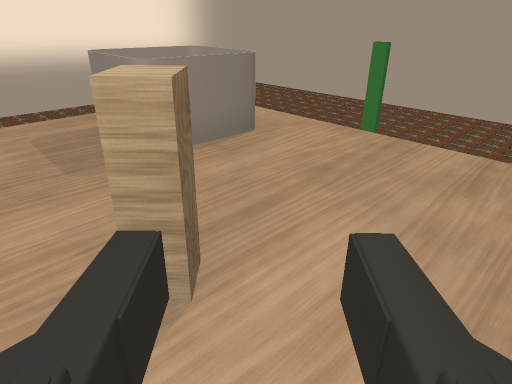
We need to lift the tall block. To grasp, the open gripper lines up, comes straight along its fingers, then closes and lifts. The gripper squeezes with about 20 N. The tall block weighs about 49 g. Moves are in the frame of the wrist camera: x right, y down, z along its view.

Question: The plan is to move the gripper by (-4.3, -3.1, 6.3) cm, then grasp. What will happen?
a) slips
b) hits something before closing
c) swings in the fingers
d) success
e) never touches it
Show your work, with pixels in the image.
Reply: Open fingertips: (99, 159) and (202, 160)
Their height above the table: 6.1 cm
Way in: clear.
The fingers overlap it by 1.9 cm from their tips.
Width at the pads: 2.6 cm
Once gripped, the pads press on it head-on.
Weight: about 49 g
Center of mass: (157, 189)
The pads can hold that.
Answer: d
